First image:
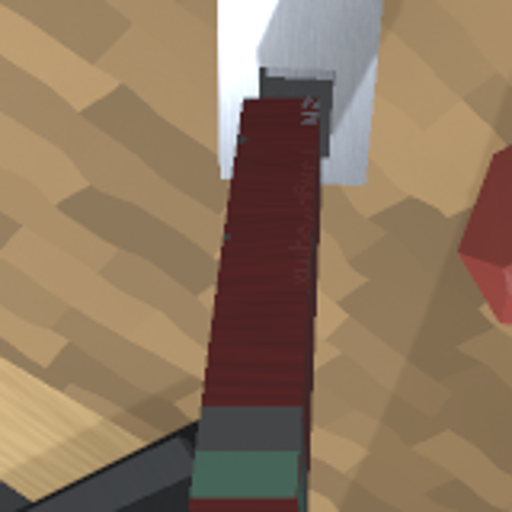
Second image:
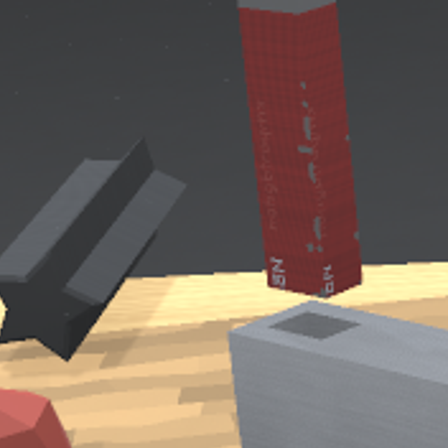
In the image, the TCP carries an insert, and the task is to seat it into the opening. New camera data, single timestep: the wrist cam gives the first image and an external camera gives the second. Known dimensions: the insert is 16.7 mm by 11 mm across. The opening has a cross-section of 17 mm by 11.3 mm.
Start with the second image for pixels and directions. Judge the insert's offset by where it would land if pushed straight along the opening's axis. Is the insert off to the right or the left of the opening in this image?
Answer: The right
